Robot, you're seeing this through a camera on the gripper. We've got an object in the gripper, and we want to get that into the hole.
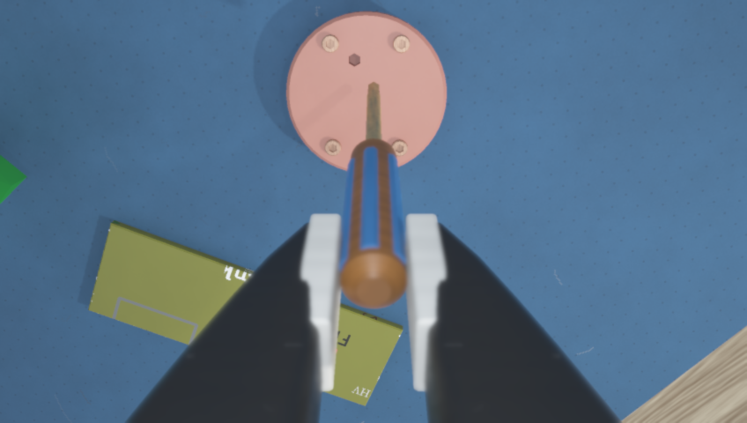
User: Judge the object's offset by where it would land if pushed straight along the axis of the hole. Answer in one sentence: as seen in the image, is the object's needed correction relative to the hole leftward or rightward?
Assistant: Its needed correction is leftward.
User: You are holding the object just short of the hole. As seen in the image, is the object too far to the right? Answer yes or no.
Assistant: Yes
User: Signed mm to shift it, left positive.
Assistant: 8.3 mm
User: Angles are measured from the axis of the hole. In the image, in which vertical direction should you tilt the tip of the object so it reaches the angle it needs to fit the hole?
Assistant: Down
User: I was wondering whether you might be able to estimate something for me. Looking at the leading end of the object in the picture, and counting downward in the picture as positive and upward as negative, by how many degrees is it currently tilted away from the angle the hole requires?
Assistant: -9°
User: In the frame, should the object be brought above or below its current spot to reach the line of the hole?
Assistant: Above
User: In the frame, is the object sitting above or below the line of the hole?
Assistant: Below
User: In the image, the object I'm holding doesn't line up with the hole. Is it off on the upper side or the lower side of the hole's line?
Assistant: lower
